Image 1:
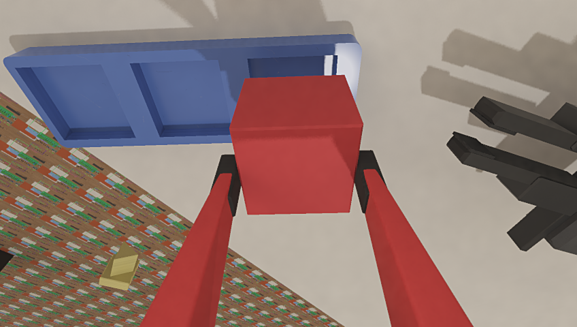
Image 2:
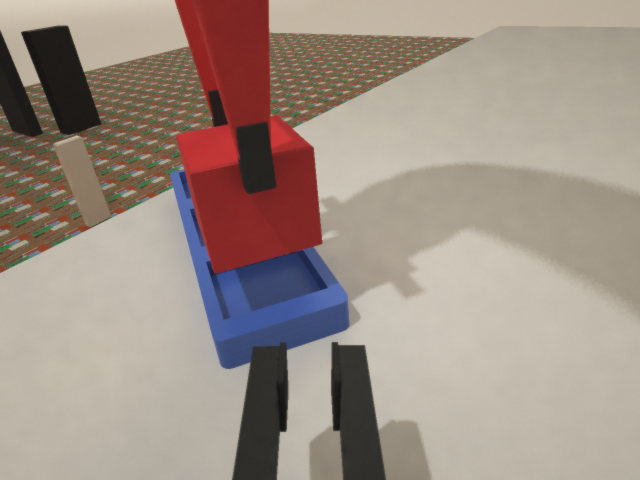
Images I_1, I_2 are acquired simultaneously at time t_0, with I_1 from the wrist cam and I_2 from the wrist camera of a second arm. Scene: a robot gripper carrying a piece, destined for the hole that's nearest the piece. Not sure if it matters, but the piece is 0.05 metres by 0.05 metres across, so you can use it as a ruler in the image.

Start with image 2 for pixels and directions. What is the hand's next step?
Shift the piece 1 mm farther from the camera. Then slide it straight in.
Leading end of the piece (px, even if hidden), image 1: (295, 119)
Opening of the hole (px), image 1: (293, 98)
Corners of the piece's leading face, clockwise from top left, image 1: (247, 79), (342, 75), (335, 152), (257, 154)
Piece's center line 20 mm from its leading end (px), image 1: (296, 139)
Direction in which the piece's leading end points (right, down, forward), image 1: [0.01, -0.64, 0.77]
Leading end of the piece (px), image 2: (256, 233)
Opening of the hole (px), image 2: (263, 274)
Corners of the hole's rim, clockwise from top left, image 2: (205, 261), (295, 238), (328, 287), (223, 319)
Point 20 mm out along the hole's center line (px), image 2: (257, 241)
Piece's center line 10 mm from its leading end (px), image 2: (253, 215)
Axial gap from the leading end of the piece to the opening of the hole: 25 mm
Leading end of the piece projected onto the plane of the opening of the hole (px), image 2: (264, 275)
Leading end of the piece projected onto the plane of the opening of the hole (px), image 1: (295, 98)
